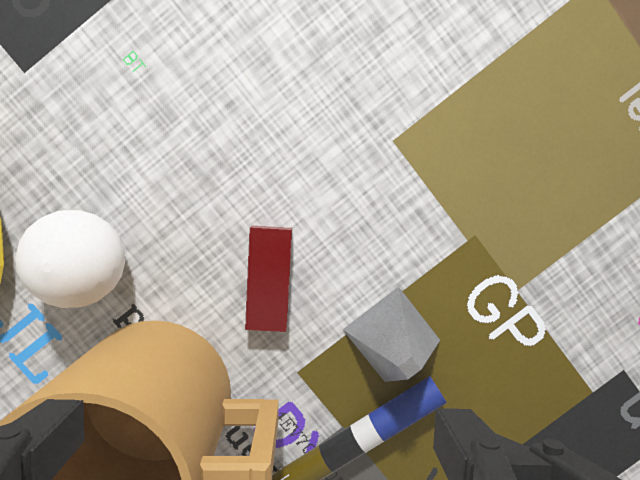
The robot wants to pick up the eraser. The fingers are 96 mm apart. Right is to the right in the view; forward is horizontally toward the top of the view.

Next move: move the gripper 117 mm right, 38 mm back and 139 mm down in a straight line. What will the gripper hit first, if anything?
The steel pyramid
